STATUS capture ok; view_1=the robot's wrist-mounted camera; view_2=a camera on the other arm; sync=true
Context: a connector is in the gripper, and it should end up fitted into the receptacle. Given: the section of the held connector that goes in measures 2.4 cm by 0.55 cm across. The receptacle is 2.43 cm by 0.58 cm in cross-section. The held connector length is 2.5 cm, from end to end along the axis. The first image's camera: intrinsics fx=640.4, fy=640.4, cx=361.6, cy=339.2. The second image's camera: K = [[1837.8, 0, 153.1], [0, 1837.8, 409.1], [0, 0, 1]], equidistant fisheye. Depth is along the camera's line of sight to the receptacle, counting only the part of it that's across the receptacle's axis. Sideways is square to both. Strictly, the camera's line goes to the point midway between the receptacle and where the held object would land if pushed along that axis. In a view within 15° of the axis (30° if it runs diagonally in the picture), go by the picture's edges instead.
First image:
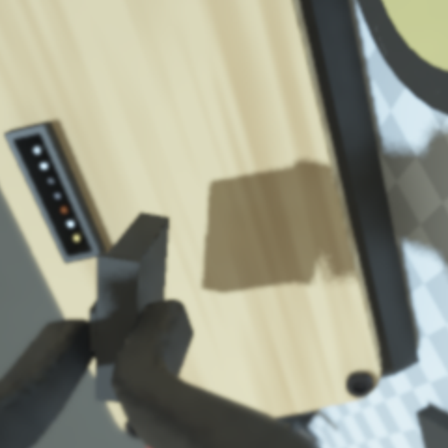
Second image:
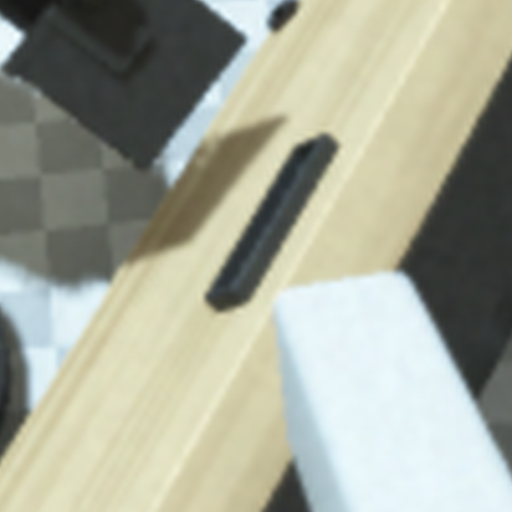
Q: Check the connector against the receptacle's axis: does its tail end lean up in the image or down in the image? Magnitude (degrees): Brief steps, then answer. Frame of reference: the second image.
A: Leading end at [194, 104]
20 mm back along its center line: [83, 17]
If it were straight, that would be at [86, 15]
The difference has a component of 2.5 px down in the image
At about 7.19 px/mm, that's 2.5 / 7.19 = 0.3 mm
Its tail end leans asin(0.3 / 20) = 1° that way, so its leading end points up in the image
So: 1° down

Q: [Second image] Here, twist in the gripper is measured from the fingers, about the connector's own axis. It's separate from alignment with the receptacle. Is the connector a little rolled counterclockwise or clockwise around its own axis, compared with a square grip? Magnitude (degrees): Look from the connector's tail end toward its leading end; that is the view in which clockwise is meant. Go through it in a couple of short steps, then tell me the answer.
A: Across its leading end, its midline runs from [142, 171] to [246, 37]
Square in the fingers, that would run from [152, 169] to [235, 41]
So it's rolled about 22° clockwise
So: 22° clockwise

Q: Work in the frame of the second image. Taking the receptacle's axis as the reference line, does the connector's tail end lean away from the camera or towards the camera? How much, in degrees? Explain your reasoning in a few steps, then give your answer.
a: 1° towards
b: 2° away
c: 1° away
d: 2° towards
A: If it were straight, the connector would be seen about 77° from end-on
It's seen about 78° from end-on
Its tail end leans 78 - 77 = 1° away from the camera, so its leading end points towards the camera
So: c

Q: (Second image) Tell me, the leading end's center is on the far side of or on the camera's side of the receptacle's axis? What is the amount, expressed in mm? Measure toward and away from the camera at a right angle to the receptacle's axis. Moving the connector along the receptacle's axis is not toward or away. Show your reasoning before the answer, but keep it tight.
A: The second image: leading end at [194, 104], receptacle at [264, 214]
The first image: leading end at [151, 274], receptacle at [54, 197]
Let g be the gap along the axis, d the offset away from the second image's camera, and s the offset downward in the second image
s ≈ -5.5 mm
In the second image it looks 17.4 mm out along the axis: 0.95 g + 0.3 d = 17.4
In the first image it looks 20.5 mm across the axis (down is positive): 0.75 d - 0.66 s = 20.5
Solving: g = 11.2 mm, d = 22.5 mm
So: 22.5 mm to the far side

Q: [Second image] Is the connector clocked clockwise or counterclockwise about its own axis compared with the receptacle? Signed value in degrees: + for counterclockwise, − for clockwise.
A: -24

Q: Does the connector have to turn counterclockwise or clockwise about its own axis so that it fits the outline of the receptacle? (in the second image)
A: counterclockwise

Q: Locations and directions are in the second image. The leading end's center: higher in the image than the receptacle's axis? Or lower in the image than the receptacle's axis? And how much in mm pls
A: 5.5 mm higher

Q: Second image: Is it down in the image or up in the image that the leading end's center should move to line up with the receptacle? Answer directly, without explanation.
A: down
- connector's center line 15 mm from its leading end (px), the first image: [131, 308]
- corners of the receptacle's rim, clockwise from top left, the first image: [11, 138], [40, 132], [93, 251], [67, 257]
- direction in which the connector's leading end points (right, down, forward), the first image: [-0.06, -0.48, 0.88]
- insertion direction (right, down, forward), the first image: [-0.02, -0.48, 0.88]
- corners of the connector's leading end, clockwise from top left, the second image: [241, 37], [250, 38], [146, 173], [139, 169]
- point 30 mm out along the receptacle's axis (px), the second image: [89, 71]
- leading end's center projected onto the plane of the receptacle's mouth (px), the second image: [253, 153]
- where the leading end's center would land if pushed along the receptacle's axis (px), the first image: [166, 252]
